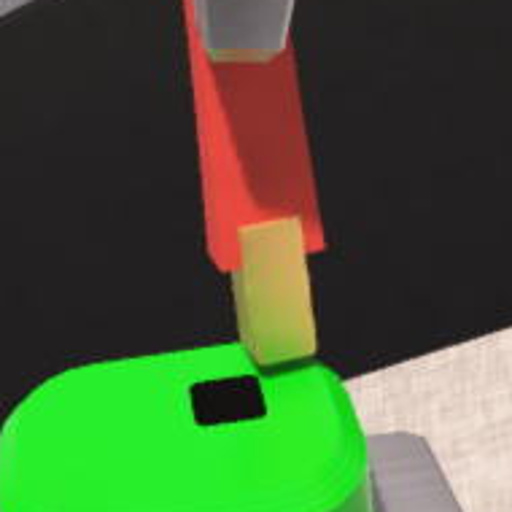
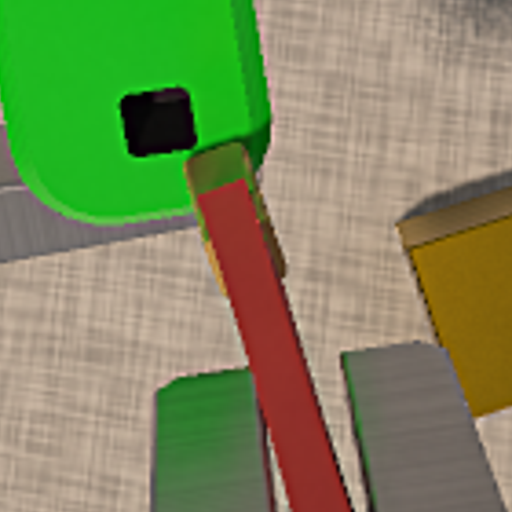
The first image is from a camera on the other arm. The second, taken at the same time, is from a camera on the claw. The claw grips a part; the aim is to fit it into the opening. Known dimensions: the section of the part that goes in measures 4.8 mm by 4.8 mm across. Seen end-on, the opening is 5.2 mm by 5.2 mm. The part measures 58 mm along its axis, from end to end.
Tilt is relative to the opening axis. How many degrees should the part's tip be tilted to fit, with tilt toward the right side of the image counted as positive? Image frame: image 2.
6°
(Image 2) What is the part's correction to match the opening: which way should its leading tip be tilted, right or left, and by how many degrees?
Right, 6 degrees
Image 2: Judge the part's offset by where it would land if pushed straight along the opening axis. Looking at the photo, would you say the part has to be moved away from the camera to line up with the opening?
No
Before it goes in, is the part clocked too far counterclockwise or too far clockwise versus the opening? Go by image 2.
counterclockwise
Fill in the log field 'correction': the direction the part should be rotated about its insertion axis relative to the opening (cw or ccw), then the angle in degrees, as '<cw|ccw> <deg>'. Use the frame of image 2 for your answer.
cw 10
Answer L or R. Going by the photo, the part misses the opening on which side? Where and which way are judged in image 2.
R
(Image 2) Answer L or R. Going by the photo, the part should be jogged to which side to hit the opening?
L
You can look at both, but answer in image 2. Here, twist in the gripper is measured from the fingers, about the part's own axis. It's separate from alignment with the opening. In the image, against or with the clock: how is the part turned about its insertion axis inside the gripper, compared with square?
against the clock
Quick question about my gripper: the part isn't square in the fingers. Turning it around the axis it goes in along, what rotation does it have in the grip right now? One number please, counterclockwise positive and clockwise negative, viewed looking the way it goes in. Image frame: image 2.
10°
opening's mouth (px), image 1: [227, 399]
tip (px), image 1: [278, 346]
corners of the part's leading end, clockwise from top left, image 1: [238, 339], [297, 325], [319, 353], [257, 368]
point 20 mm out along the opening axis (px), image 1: [193, 146]
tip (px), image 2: [220, 176]
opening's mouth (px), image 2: [158, 122]
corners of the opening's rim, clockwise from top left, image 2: [117, 95], [188, 84], [199, 148], [129, 159]
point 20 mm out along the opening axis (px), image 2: [166, 287]
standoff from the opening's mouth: 1.1 mm
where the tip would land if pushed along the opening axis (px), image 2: [219, 168]
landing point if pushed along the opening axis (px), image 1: [279, 359]
